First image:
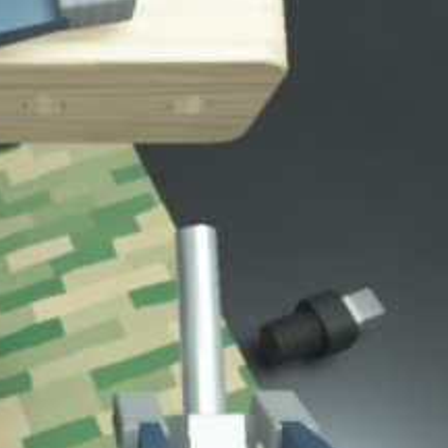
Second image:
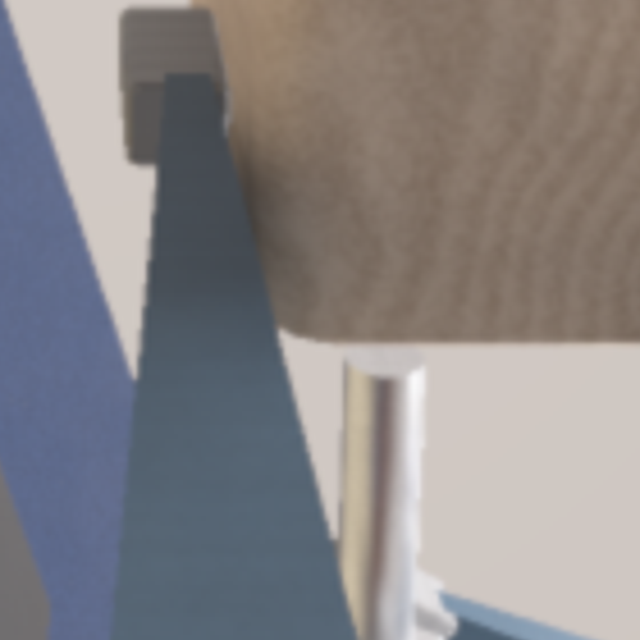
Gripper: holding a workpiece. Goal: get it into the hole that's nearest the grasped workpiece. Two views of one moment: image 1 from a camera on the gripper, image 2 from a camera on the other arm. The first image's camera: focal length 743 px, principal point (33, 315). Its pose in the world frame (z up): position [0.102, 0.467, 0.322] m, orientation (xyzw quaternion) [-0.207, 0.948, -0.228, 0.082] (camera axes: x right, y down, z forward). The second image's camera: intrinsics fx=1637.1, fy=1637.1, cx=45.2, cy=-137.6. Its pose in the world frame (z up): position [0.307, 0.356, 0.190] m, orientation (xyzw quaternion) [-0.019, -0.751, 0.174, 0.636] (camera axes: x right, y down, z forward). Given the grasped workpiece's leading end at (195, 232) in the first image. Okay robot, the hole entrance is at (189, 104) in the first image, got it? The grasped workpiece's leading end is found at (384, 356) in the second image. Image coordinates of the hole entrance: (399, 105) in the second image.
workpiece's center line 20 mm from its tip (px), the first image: (200, 323)
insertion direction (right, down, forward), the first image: [-0.01, -0.99, 0.17]
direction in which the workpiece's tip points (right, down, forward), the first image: [-0.01, -0.98, 0.18]
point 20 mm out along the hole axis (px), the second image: (390, 279)
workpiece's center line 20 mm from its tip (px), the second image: (378, 517)
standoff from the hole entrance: 29.2 mm
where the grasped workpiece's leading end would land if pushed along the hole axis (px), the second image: (397, 105)
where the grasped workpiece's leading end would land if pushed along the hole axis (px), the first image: (189, 105)

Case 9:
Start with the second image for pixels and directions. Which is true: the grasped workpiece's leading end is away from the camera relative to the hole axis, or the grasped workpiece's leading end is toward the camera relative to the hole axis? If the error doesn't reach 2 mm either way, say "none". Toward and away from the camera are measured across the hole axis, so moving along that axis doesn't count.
none
